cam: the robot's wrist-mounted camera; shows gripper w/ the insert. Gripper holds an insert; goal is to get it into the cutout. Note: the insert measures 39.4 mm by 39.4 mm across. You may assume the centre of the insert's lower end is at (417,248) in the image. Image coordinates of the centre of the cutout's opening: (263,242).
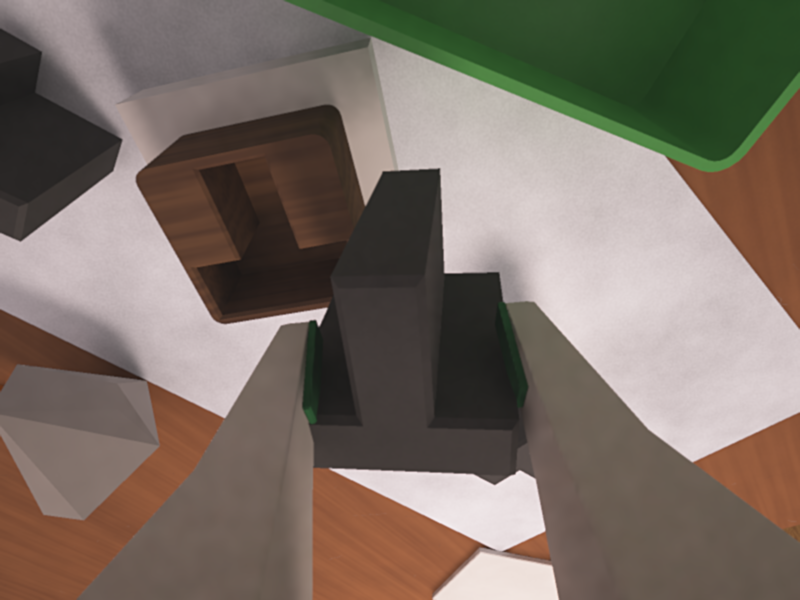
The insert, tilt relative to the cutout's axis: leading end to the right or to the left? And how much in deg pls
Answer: 8 degrees right

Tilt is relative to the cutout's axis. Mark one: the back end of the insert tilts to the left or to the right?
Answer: left

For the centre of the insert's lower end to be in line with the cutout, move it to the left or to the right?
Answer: left

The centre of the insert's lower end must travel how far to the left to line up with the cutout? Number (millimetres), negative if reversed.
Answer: 38.4

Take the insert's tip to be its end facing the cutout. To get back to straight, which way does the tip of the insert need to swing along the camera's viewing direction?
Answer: Toward the camera

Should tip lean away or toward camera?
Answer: toward

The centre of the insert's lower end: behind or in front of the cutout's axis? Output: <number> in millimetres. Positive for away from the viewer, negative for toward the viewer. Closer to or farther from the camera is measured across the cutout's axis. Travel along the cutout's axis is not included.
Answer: -14.4

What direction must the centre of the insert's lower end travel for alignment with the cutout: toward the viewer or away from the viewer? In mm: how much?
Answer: 14.4 mm away

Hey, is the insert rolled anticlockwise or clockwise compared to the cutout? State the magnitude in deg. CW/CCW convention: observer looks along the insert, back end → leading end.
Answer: 6 degrees clockwise

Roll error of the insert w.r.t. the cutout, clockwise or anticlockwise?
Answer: clockwise
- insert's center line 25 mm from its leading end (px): (407,302)
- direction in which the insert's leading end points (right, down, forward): [0.12, -0.53, 0.84]
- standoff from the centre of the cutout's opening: 10.4 mm
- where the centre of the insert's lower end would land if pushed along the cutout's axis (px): (416,228)
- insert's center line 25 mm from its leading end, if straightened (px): (422,311)
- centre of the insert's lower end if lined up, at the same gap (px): (253,263)
